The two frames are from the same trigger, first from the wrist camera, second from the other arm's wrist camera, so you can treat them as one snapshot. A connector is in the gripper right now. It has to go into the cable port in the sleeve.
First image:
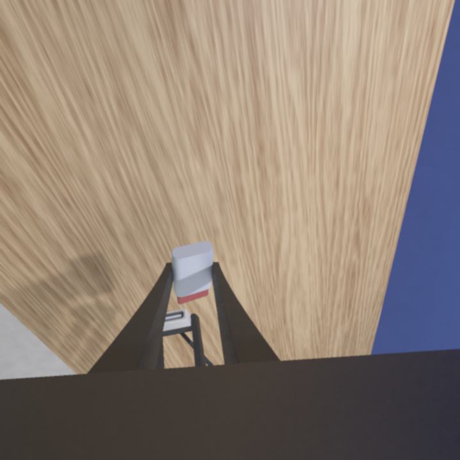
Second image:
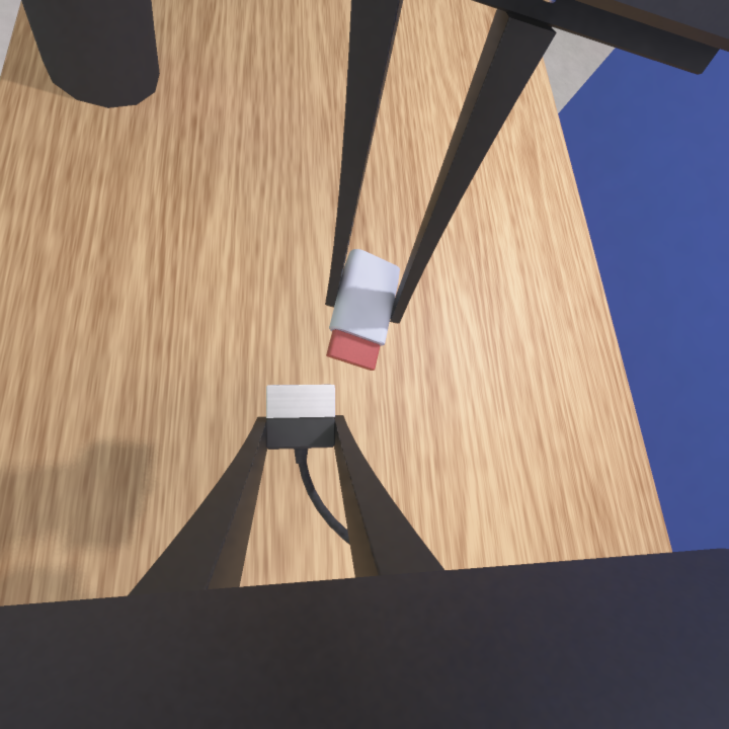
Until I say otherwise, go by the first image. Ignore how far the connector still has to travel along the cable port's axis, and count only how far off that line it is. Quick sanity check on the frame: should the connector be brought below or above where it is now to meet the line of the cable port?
Below

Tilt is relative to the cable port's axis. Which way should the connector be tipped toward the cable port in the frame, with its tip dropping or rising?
rising

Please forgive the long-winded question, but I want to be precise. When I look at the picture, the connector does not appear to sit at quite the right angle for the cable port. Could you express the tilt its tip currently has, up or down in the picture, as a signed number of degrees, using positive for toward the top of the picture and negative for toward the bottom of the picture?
-10°

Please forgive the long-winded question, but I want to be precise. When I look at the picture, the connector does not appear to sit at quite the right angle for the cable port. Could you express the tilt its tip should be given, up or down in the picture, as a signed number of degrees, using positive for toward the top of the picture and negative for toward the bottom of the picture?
+10°

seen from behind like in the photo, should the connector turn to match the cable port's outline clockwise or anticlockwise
clockwise

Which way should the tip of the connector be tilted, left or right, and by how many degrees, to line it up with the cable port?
Right, 13 degrees

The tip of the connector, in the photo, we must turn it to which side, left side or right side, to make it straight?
right

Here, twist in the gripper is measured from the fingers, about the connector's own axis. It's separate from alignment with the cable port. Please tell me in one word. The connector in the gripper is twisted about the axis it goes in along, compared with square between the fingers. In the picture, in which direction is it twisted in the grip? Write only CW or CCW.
CCW

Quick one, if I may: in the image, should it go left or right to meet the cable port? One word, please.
left
